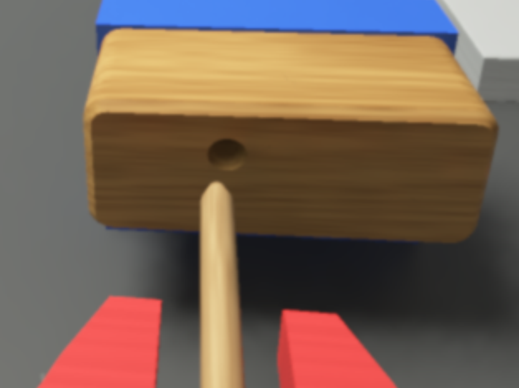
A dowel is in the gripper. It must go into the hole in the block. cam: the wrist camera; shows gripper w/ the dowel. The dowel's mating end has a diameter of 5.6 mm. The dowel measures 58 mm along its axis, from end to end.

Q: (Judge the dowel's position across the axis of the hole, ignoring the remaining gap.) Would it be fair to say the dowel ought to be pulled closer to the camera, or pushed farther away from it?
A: pulled
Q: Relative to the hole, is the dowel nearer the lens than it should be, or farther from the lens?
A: Farther
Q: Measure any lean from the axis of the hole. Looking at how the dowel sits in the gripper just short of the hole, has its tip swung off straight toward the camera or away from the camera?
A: Its tip has swung 5° away from the camera.
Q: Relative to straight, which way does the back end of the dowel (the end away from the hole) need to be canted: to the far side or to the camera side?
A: Far side
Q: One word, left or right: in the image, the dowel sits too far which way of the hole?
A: left
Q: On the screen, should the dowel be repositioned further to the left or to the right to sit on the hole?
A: It should be repositioned further to the right.
